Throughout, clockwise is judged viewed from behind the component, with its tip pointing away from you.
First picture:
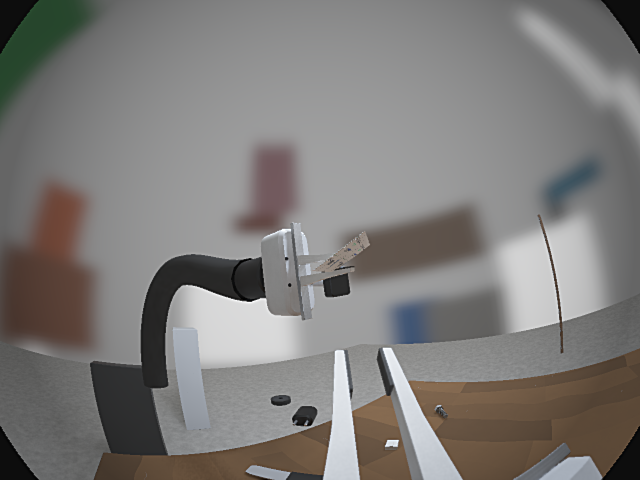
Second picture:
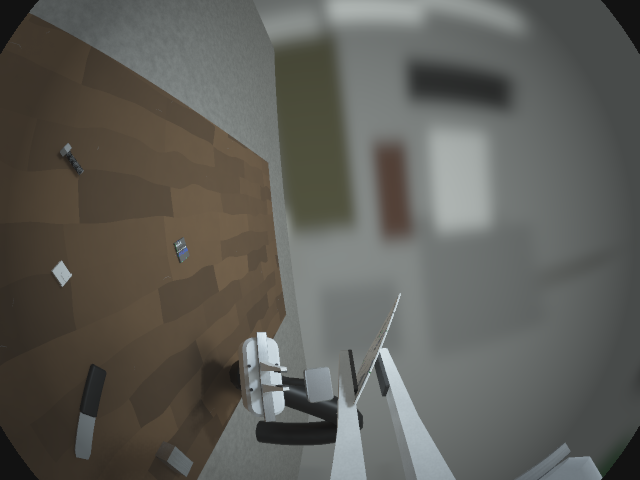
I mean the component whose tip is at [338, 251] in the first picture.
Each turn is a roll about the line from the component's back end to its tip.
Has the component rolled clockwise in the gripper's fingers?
yes
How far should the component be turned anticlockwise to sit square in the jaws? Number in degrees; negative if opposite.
28
